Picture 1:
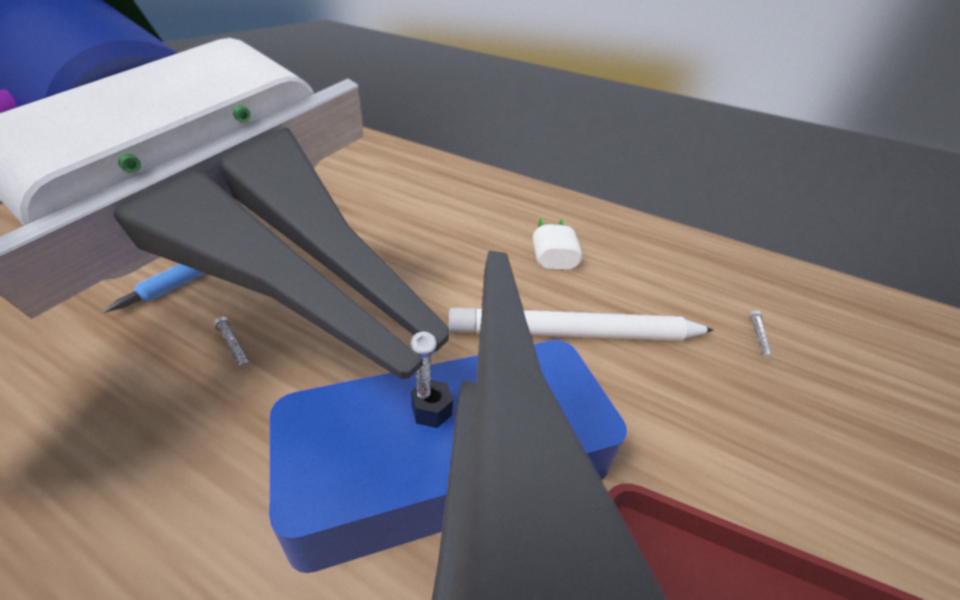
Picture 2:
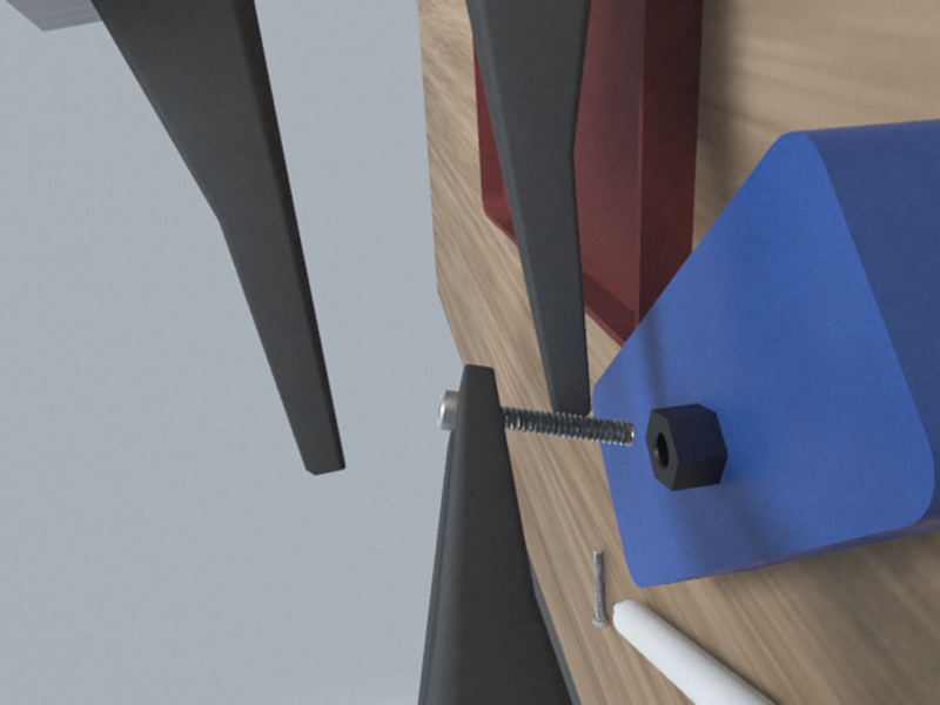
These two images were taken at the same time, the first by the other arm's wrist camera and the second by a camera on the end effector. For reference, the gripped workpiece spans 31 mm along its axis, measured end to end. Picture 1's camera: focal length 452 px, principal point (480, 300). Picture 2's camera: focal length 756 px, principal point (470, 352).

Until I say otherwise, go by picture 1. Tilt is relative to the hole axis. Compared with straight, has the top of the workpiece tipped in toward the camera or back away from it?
It has tipped 15 degrees in toward the camera.
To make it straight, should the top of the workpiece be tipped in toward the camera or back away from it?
It should be tipped 15 degrees back away from the camera.
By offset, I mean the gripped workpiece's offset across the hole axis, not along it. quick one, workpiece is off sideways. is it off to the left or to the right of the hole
to the left
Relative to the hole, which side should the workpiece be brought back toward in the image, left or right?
Right
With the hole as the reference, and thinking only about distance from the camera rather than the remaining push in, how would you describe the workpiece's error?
Closer to the camera than the target
